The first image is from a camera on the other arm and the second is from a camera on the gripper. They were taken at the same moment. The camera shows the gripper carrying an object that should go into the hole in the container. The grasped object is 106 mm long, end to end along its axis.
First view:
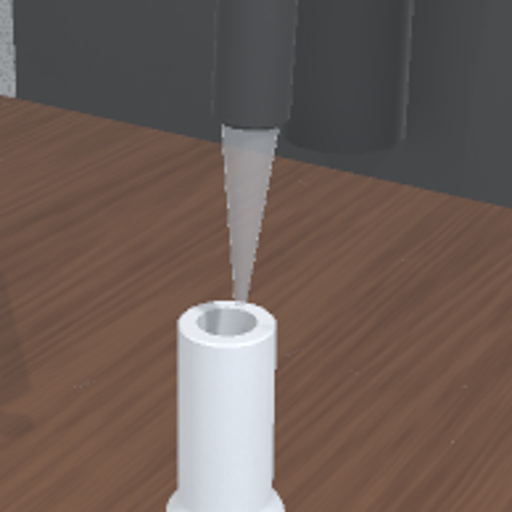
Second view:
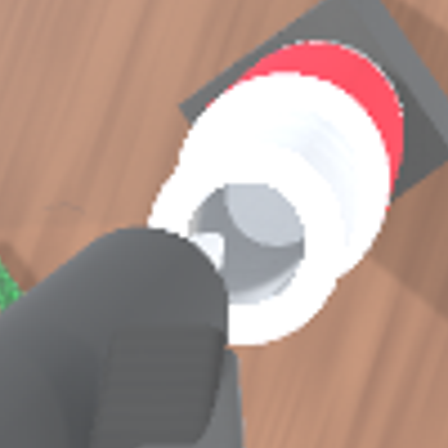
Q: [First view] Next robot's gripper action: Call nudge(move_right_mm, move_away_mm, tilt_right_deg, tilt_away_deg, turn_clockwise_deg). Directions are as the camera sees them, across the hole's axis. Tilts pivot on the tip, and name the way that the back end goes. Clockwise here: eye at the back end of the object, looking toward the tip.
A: nudge(-2.4, 1.0, -2, 0, 0)
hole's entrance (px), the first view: [227, 321]
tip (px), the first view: [240, 304]
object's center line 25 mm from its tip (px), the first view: [247, 176]
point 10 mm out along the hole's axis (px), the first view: [227, 272]
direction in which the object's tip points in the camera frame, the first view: [-0.06, 0.93, 0.36]
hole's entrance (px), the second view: [245, 242]
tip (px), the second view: [213, 244]
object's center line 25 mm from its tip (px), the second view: [166, 292]
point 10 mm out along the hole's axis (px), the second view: [234, 260]
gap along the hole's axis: 4.1 mm
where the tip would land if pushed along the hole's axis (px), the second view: [218, 237]
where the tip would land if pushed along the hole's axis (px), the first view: [239, 324]
